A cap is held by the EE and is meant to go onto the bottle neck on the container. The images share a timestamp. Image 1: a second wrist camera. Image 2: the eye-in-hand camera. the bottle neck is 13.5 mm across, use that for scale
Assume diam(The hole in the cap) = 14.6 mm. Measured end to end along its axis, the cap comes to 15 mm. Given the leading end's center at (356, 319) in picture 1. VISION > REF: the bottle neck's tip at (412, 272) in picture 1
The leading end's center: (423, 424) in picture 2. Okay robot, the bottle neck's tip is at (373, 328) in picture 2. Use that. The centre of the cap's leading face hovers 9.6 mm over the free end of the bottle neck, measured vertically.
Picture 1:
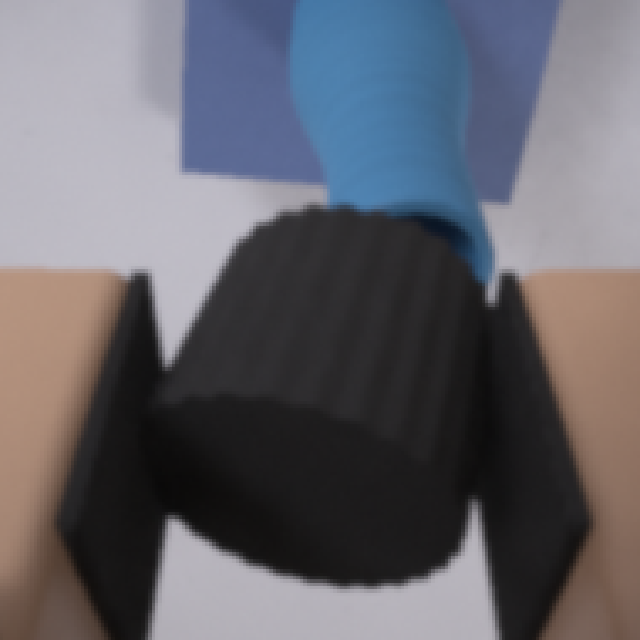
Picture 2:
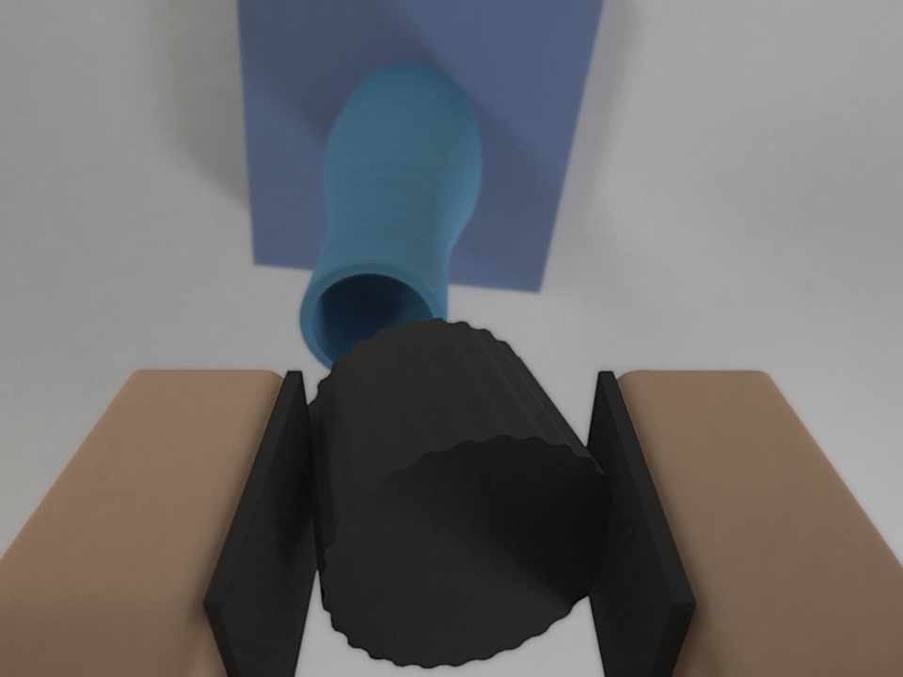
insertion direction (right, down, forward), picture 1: [0.00, -0.55, 0.84]
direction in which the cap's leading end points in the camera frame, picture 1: [0.25, -0.61, 0.75]
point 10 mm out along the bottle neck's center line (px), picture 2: (360, 397)
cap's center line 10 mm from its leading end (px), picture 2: (456, 508)
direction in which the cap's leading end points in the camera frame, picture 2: [-0.26, -0.45, 0.85]
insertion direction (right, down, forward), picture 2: [0.00, -0.55, 0.84]
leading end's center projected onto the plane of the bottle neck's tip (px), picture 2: (427, 356)
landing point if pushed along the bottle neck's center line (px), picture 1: (352, 239)

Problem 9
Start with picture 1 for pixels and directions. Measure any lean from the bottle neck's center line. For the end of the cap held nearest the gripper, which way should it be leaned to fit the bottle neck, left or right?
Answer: right

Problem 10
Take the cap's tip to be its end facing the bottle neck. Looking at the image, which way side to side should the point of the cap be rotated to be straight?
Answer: Left

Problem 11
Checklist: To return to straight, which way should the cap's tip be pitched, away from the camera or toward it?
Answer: The tip should be pitched 3.4° away from the camera.

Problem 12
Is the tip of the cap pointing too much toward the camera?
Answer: Yes

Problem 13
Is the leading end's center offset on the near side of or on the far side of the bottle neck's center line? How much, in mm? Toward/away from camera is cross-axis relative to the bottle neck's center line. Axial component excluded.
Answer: near side, 3.7 mm
